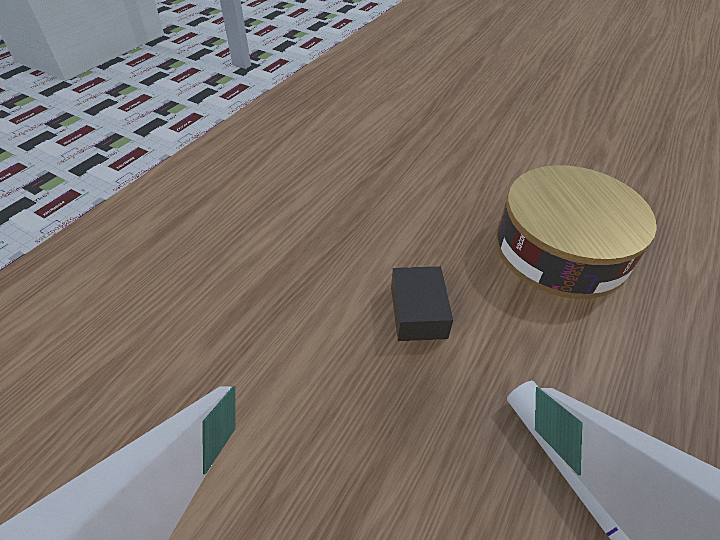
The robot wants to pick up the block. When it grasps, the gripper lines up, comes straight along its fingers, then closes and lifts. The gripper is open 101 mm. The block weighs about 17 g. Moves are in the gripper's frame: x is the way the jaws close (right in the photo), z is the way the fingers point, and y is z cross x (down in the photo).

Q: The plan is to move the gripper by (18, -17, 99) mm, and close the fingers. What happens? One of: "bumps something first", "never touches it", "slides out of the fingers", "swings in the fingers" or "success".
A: success
